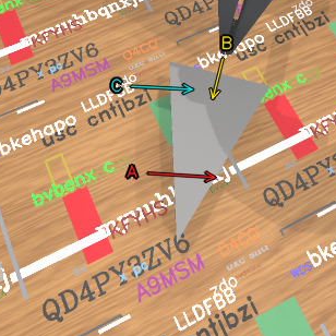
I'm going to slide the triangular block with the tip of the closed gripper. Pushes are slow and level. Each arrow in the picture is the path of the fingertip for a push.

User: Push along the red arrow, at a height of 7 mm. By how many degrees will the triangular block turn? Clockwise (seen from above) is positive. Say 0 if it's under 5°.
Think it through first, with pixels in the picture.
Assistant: The push goes from (148, 173) to (214, 177).
In the picture, it goes mostly right.
The center of mass is at (202, 134). Projected to the push's height, it's at (200, 140).
The push's line passes below the center of mass.
Pushing right, below the center of mass, turns it counterclockwise.
Answer: -43
